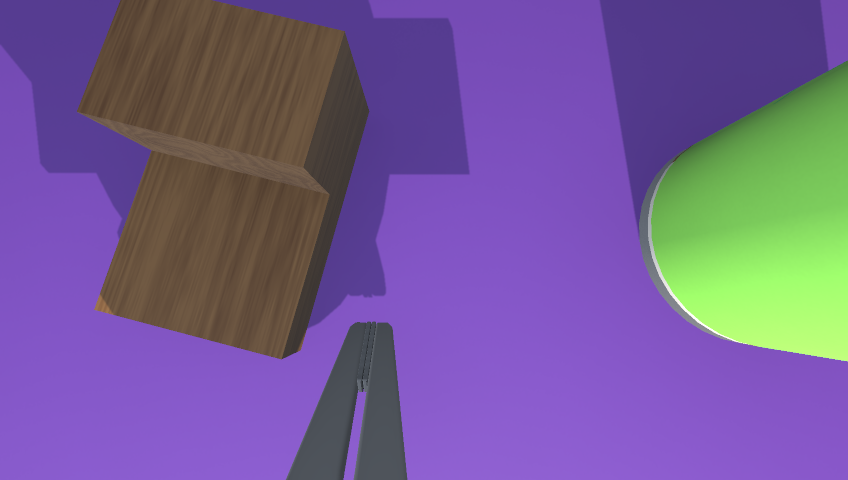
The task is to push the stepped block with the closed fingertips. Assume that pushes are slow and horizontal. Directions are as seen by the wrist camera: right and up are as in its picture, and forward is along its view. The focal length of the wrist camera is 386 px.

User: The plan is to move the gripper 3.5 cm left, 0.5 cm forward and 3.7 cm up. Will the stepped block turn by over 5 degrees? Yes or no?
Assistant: Yes
